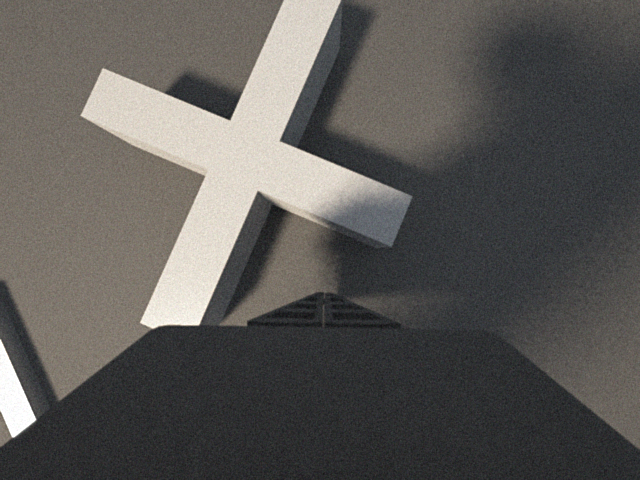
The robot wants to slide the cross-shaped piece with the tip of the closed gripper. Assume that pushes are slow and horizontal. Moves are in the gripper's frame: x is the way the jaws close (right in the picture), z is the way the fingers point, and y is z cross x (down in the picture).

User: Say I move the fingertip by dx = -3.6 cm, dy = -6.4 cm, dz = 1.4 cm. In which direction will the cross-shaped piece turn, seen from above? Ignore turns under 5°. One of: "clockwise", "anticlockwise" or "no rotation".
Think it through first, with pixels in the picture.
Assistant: The push goes from [323, 307] to [251, 170].
In the picture, it goes mostly up.
The center of mass is at [253, 167].
The push's line passes through the center of mass.
Pushing up, through the center of mass, slides it with almost no turn.
Answer: no rotation
